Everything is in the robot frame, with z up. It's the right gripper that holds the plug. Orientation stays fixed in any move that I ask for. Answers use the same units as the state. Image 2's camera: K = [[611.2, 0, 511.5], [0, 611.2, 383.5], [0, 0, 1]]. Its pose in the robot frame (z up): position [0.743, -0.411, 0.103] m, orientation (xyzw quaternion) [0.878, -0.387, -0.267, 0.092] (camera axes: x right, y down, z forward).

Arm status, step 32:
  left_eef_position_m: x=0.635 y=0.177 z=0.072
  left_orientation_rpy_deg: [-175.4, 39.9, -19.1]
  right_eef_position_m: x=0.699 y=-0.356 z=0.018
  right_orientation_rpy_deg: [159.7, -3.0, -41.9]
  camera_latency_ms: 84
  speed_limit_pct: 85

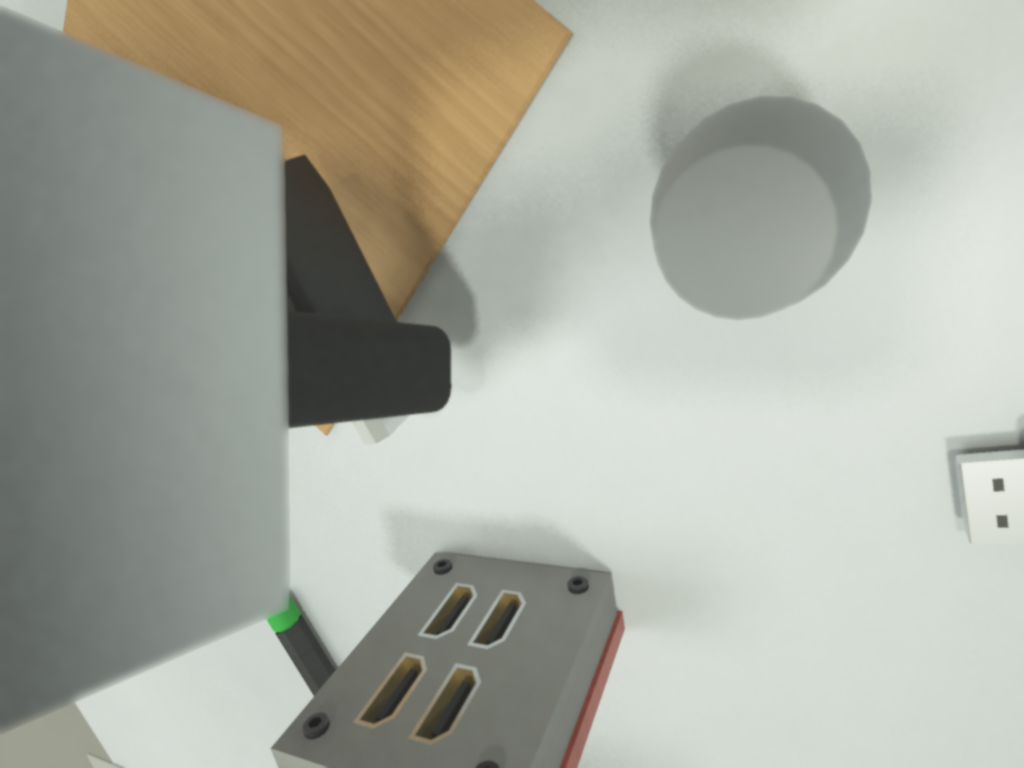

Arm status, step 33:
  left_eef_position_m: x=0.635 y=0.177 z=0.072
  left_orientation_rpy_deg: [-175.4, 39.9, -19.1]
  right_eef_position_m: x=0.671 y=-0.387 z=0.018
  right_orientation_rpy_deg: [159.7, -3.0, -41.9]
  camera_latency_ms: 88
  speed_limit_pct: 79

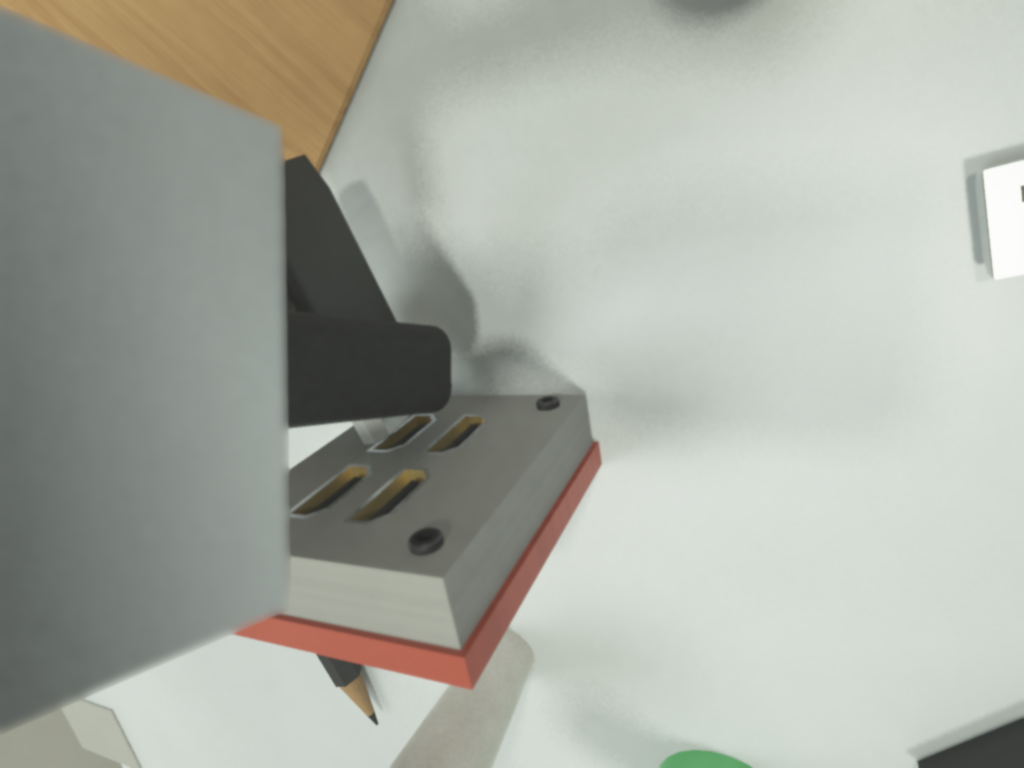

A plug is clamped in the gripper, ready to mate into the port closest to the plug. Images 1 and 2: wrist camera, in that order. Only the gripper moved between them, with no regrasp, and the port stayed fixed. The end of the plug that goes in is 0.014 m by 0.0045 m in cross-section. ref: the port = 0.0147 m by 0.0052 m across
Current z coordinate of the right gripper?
0.018

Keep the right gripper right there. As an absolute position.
x=0.671 y=-0.387 z=0.018

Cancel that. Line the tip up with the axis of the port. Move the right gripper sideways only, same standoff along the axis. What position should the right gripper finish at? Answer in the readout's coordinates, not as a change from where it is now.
x=0.671 y=-0.387 z=0.016
